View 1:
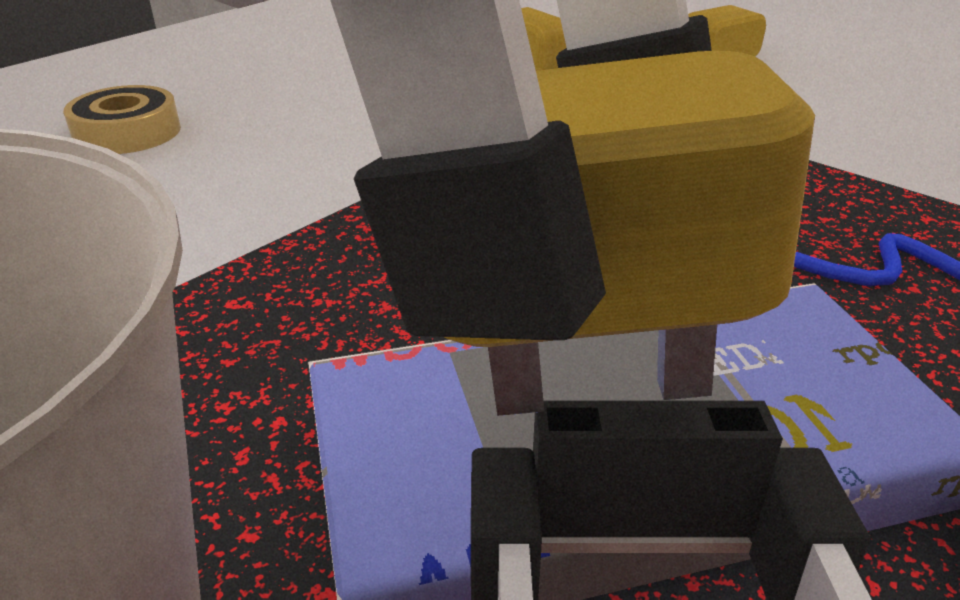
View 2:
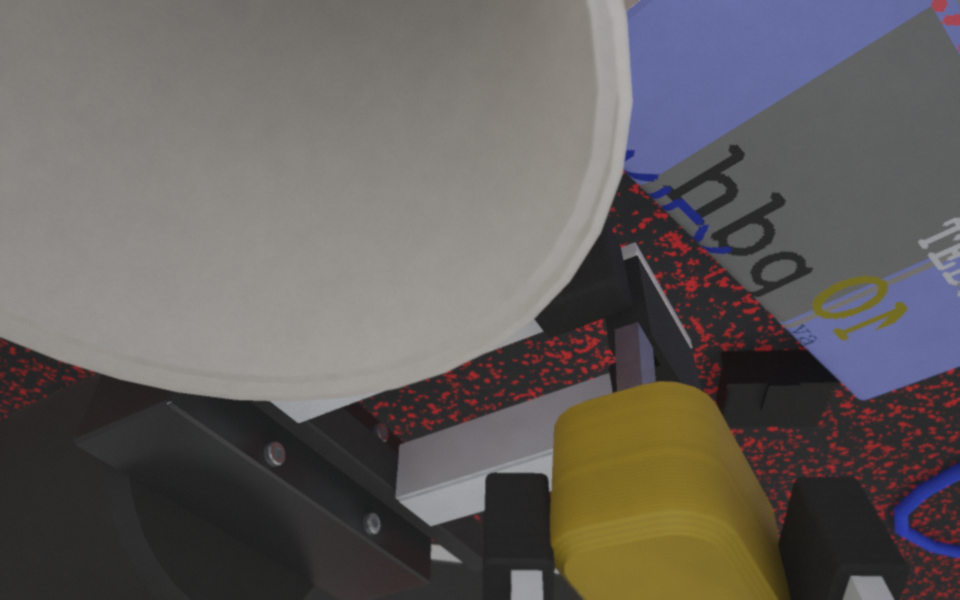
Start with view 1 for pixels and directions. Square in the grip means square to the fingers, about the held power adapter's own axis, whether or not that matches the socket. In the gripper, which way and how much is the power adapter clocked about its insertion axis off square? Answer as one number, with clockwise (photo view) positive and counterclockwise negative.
-29°
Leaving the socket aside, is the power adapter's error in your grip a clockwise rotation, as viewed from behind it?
No
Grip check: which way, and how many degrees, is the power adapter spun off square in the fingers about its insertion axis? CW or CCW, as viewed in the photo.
CCW 29°
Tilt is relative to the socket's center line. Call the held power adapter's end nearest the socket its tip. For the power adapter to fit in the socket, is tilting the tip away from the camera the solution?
No
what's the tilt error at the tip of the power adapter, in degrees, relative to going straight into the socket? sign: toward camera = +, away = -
-3°
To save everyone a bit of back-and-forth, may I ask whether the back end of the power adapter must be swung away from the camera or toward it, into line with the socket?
Away
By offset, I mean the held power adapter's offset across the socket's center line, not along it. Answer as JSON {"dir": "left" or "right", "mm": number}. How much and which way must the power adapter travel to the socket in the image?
{"dir": "right", "mm": 7.4}
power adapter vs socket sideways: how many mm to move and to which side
7.4 mm, right
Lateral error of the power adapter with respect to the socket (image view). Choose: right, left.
Left
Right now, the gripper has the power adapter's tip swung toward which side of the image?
Right
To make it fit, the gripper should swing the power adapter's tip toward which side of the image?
Left
